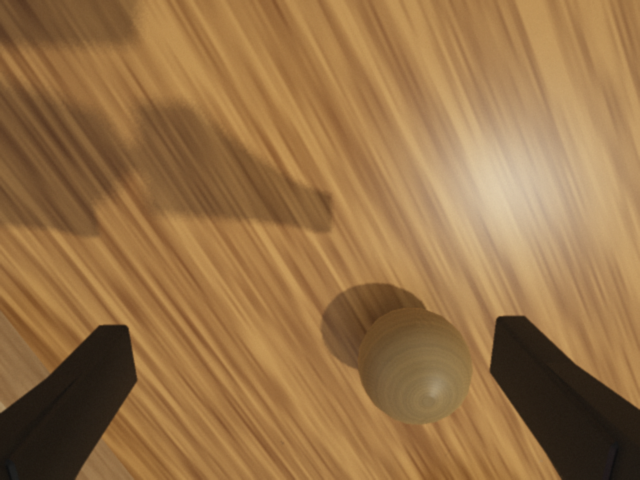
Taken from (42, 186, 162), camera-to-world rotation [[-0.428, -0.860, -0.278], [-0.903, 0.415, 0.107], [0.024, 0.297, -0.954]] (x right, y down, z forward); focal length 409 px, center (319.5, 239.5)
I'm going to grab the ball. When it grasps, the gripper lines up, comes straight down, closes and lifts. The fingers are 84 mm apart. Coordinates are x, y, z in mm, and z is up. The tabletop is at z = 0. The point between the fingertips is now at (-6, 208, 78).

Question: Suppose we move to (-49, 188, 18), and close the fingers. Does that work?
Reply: Yes
